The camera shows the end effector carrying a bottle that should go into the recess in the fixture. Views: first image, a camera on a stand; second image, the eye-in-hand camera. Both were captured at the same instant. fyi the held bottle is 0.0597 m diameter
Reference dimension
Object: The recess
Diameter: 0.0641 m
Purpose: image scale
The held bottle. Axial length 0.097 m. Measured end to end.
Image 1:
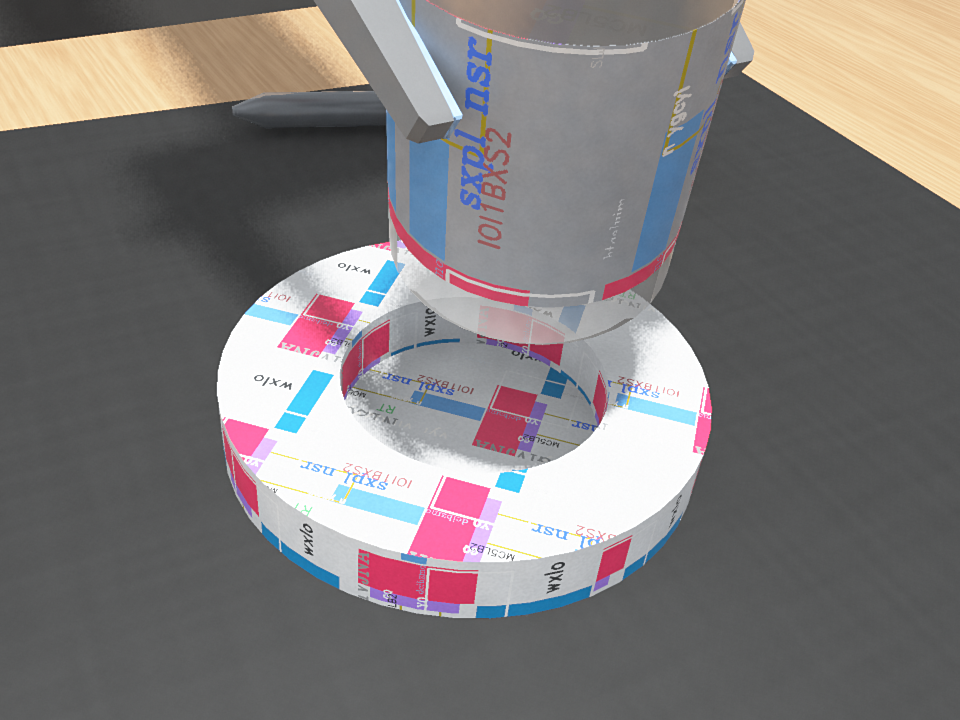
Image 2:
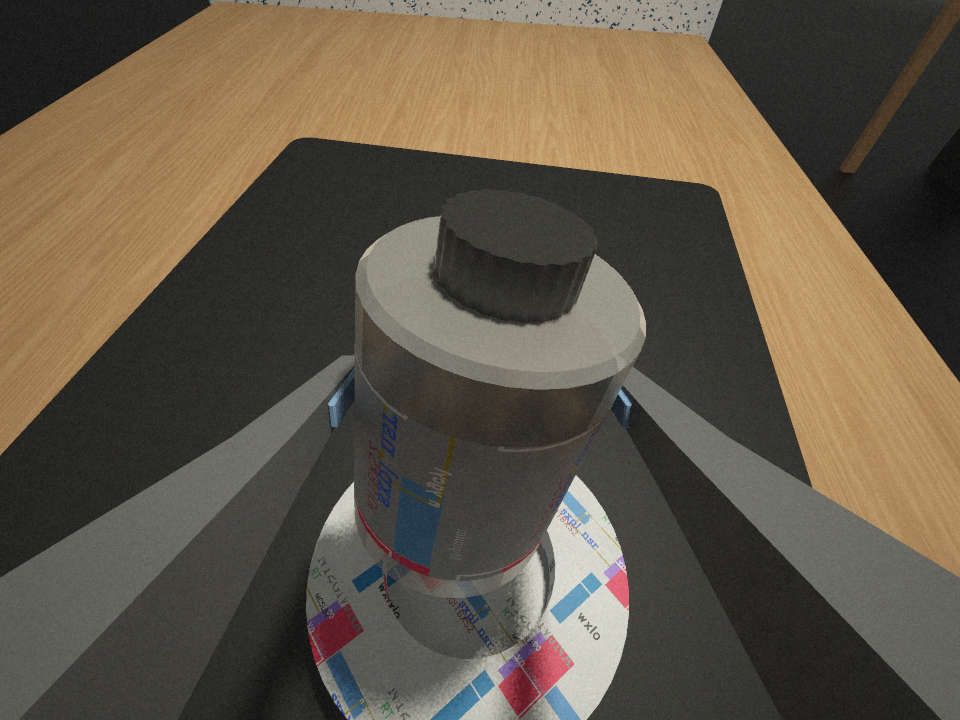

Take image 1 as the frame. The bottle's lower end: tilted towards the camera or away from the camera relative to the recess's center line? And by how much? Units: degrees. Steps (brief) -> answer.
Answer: If it were straight, the bottle would be seen about 58° from end-on
It's seen about 47° from end-on
Its tail end leans 58 - 47 = 11° towards the camera, so its lower end points away from the camera
=> Away, 11 degrees

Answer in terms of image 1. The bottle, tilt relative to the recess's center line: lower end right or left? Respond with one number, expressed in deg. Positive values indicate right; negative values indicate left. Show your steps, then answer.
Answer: Lower end at (528, 244)
50 mm back along its center line: (555, 38)
If it were straight, that would be at (559, 13)
The difference has a component of 2.1 px left
At about 5.59 px/mm, that's 2.1 / 5.59 = 0.4 mm
Its tail end leans asin(0.4 / 50) = 0° that way
=> 0
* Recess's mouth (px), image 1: (475, 375)
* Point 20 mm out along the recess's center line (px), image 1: (482, 308)
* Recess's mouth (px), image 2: (469, 558)
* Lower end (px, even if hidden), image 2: (450, 503)
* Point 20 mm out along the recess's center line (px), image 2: (471, 539)
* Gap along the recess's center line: 37.4 mm
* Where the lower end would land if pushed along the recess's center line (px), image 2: (451, 544)
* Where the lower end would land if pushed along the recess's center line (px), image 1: (511, 377)
